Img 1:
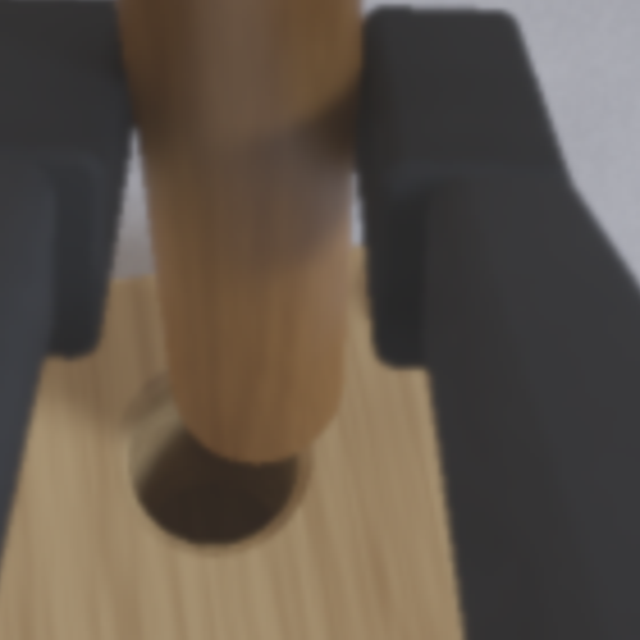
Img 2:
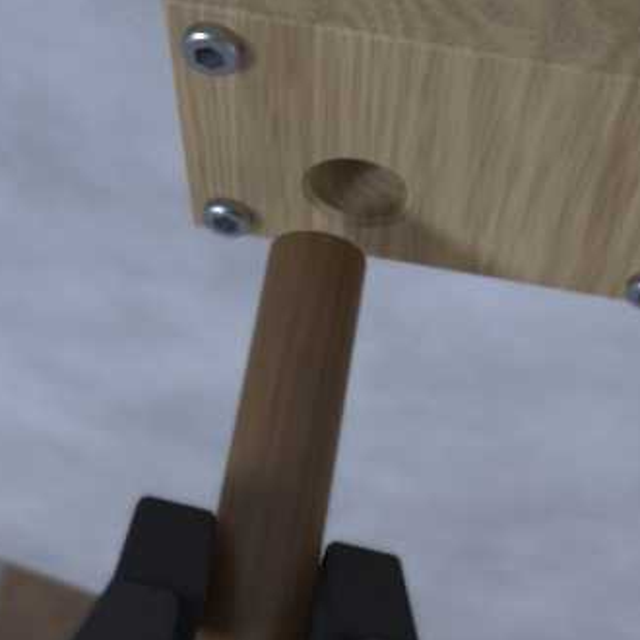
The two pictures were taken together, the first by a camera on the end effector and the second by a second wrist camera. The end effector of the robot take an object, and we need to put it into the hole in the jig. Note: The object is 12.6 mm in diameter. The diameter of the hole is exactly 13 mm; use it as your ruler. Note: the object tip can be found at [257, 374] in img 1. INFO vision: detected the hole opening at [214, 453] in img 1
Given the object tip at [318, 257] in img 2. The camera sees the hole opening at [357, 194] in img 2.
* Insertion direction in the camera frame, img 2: [0.16, -0.88, 0.46]

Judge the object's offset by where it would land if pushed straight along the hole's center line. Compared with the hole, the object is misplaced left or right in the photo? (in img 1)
Right

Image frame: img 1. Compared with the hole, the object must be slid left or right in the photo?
Left
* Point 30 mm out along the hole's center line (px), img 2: [314, 401]
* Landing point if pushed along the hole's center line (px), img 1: [255, 417]

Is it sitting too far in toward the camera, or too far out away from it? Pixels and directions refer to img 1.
Too far out away from it

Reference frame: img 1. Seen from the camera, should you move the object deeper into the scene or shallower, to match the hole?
Shallower
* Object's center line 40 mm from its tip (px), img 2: [264, 559]
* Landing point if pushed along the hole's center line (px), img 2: [331, 199]

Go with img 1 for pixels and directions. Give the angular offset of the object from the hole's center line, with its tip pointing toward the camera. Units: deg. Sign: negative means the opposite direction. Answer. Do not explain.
0
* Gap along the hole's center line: 9 mm
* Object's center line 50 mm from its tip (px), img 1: [242, 30]

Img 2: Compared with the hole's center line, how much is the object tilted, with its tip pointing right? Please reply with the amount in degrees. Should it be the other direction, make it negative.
-2

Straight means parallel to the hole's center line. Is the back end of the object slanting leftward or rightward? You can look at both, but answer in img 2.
It slants rightward.
